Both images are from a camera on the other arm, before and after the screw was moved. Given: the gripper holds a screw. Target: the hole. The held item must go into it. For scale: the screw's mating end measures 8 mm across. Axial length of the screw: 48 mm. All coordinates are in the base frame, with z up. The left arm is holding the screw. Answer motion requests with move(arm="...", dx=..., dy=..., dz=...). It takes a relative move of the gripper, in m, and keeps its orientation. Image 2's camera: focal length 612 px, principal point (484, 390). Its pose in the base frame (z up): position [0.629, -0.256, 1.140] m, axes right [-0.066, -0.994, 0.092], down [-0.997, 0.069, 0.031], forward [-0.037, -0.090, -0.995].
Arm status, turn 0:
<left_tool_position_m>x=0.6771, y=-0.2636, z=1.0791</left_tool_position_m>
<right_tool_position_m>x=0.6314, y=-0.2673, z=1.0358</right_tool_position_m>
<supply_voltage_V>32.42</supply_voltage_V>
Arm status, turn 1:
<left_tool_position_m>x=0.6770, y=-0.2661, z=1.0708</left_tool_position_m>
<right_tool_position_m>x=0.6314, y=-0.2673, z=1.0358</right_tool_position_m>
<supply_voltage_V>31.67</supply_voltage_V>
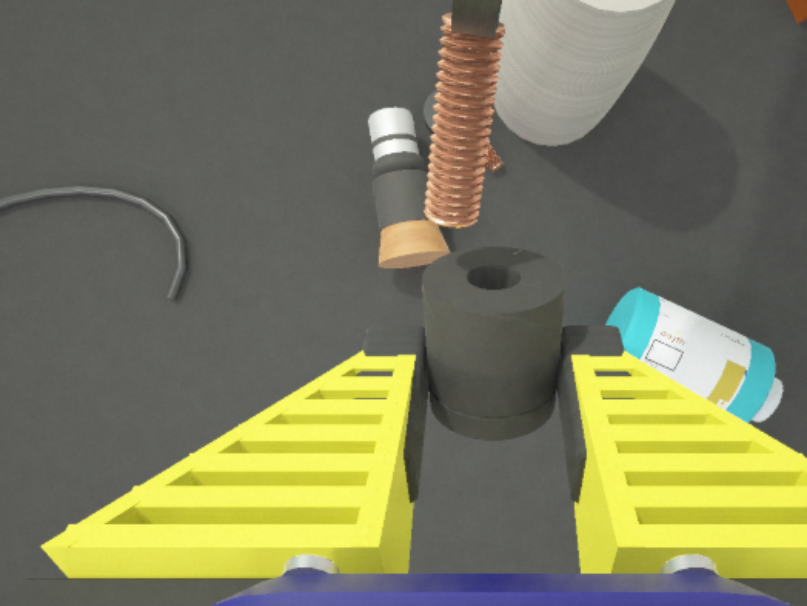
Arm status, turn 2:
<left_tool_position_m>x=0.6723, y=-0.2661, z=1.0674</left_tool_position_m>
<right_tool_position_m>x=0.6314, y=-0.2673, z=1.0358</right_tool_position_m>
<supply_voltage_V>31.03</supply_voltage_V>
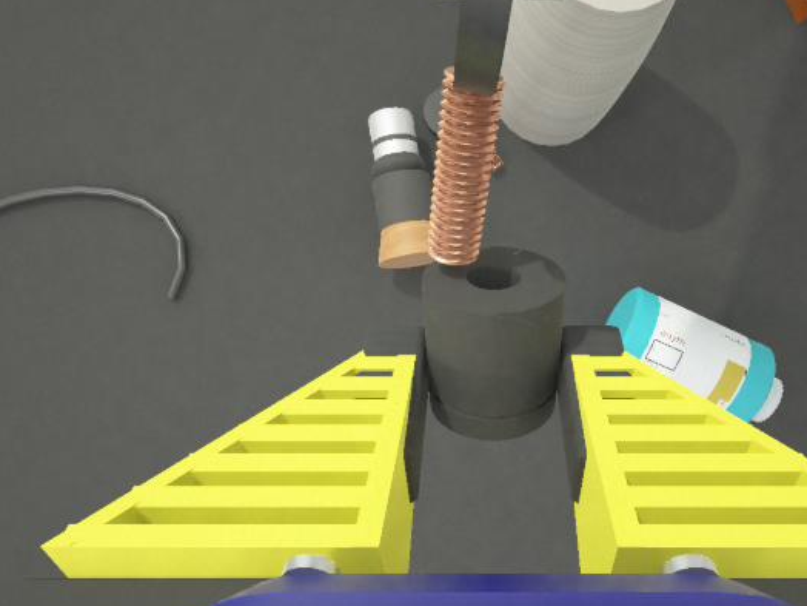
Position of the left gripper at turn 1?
x=0.6770, y=-0.2661, z=1.0708
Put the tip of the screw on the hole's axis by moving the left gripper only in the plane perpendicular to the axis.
move(arm="left", dx=-0.0016, dy=-0.0060, dz=0.0022)
